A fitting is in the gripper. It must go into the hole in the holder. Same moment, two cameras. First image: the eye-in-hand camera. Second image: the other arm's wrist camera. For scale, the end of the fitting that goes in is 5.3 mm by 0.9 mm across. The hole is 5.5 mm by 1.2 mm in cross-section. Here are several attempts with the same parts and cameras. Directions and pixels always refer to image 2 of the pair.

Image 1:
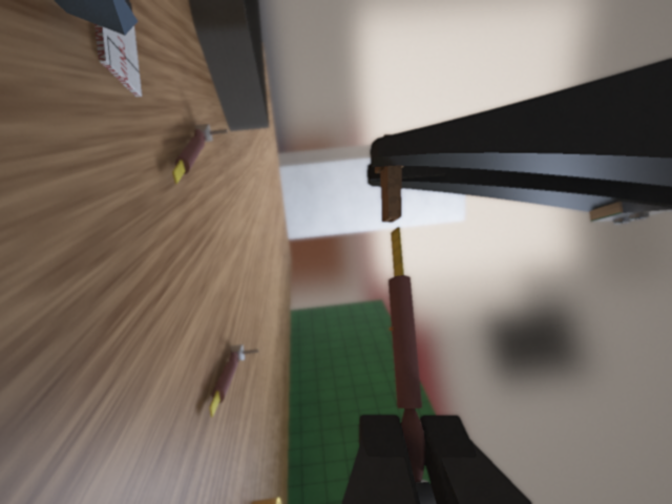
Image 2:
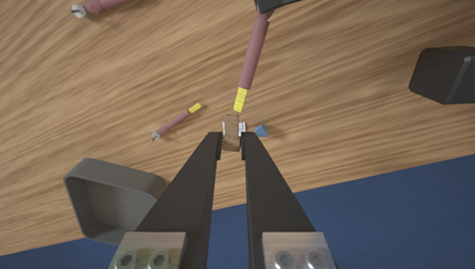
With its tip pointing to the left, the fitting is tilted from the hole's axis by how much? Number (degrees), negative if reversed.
14
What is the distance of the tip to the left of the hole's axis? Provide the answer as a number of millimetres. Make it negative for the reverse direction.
-3.4
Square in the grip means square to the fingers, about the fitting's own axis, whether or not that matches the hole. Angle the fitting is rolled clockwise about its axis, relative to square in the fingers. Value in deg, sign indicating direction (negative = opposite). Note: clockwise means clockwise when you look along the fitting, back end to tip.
19
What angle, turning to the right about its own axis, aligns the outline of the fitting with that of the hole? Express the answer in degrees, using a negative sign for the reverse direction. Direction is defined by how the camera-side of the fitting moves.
11
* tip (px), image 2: (237, 110)

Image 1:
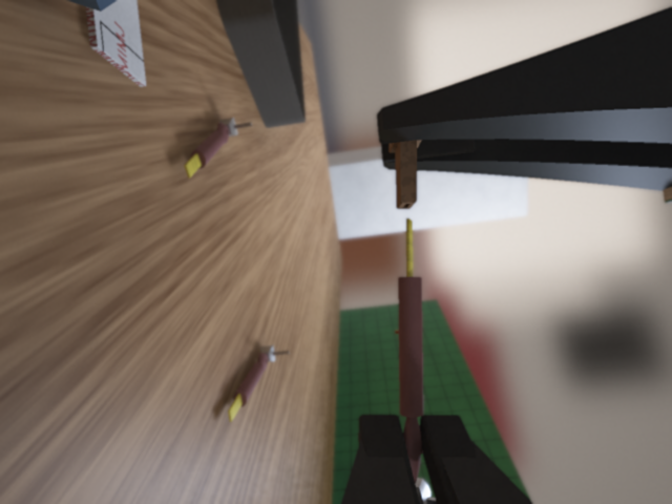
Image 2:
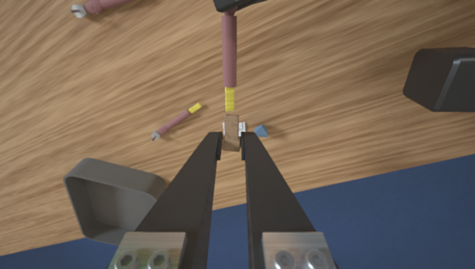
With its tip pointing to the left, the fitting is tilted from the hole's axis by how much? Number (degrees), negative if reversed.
0
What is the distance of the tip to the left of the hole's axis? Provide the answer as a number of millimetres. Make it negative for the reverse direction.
0.9
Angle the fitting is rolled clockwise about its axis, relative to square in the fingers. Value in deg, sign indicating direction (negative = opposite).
-21
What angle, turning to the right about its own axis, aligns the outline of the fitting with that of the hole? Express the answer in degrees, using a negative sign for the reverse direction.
-21
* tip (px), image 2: (230, 110)

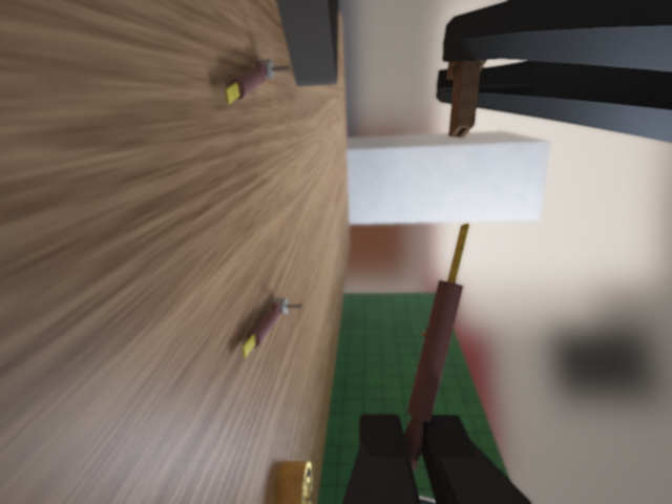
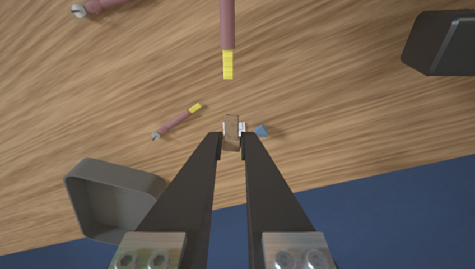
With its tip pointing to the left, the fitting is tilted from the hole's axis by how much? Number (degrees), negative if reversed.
-1
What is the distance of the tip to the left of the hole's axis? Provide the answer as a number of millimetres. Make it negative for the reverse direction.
1.7
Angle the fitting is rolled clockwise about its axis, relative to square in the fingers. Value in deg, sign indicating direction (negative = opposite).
0
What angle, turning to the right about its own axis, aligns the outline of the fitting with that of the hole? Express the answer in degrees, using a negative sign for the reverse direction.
0
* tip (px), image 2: (228, 78)

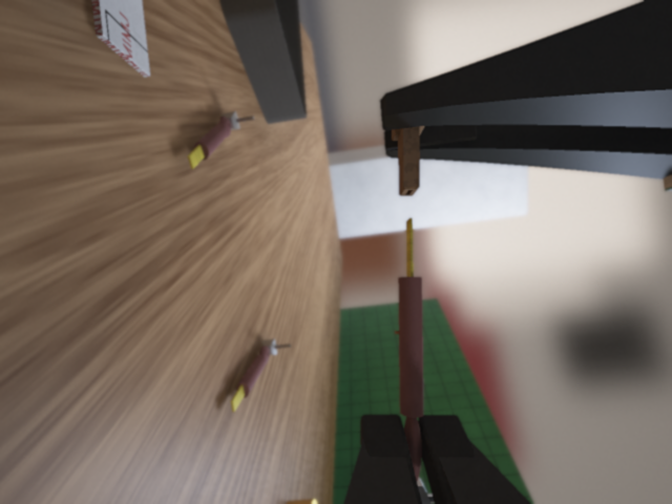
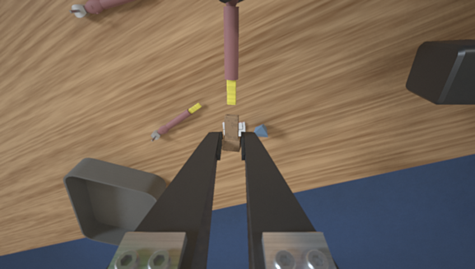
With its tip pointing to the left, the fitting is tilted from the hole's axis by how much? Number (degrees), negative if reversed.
0
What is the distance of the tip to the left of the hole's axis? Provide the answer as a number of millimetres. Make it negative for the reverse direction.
0.0
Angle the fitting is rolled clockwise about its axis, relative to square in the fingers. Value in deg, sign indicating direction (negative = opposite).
0
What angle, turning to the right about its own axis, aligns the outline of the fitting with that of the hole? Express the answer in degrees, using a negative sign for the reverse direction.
0
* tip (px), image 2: (231, 104)
